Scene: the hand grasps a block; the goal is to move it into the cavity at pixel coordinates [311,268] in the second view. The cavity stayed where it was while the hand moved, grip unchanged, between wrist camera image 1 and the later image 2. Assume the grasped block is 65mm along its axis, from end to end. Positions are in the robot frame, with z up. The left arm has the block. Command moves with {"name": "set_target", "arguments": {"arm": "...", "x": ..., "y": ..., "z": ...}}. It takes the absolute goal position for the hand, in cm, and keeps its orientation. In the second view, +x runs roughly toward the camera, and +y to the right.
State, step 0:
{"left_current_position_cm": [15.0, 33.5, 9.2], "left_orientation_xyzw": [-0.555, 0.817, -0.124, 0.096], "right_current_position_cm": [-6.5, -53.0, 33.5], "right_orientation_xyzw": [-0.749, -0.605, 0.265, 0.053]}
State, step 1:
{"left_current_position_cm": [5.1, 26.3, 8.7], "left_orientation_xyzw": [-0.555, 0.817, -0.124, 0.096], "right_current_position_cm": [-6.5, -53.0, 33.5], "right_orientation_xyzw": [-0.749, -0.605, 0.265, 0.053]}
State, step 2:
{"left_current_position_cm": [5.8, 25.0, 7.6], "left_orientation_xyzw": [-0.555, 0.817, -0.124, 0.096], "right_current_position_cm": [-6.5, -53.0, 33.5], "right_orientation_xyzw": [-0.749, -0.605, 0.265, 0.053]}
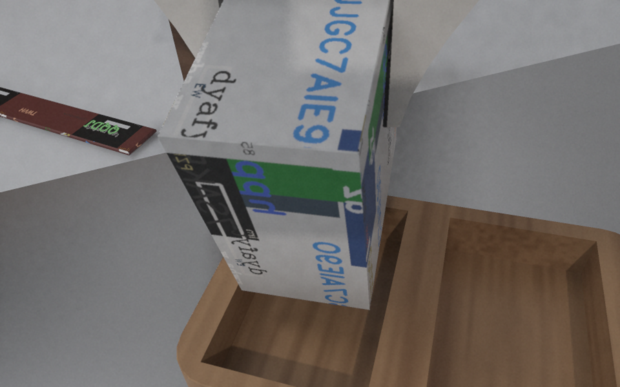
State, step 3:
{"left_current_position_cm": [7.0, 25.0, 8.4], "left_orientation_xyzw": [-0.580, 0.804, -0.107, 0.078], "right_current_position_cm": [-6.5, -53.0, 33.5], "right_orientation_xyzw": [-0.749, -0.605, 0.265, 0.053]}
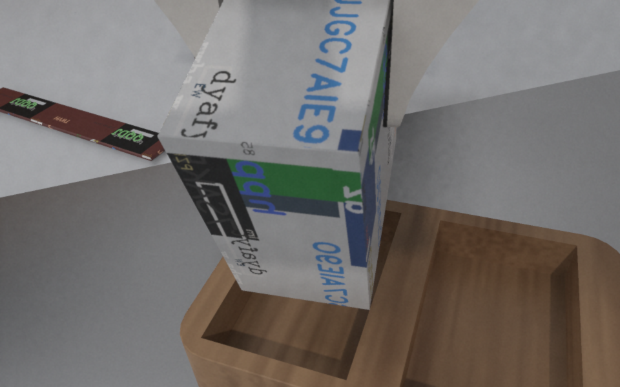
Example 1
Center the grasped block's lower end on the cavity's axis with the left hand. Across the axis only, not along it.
{"name": "set_target", "arguments": {"arm": "left", "x": 7.9, "y": 24.4, "z": 8.4}}

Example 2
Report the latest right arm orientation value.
[-0.749, -0.605, 0.265, 0.053]
